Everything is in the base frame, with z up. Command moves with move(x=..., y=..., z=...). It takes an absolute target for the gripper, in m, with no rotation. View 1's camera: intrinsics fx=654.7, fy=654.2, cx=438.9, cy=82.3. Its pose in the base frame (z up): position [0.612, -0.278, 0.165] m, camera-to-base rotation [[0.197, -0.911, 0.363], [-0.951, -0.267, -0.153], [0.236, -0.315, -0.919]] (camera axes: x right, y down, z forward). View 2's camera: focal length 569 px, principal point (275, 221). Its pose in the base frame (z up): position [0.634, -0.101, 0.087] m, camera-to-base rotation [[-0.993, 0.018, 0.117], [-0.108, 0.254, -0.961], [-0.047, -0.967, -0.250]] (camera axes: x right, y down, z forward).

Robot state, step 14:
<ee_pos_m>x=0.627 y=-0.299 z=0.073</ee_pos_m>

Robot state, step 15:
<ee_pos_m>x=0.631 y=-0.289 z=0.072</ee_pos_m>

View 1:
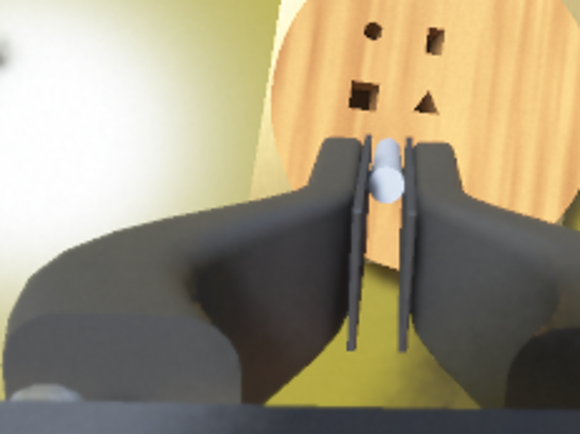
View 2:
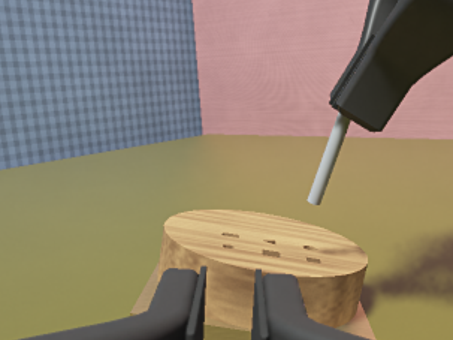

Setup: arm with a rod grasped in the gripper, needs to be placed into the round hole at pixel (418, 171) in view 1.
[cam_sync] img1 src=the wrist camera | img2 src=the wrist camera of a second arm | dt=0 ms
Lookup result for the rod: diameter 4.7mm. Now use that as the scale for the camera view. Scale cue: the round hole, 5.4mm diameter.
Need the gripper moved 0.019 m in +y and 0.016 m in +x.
move(x=0.647, y=-0.270, z=0.072)

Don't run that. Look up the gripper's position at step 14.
x=0.627 y=-0.299 z=0.073

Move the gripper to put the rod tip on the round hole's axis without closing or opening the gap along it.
move(x=0.629, y=-0.299, z=0.071)
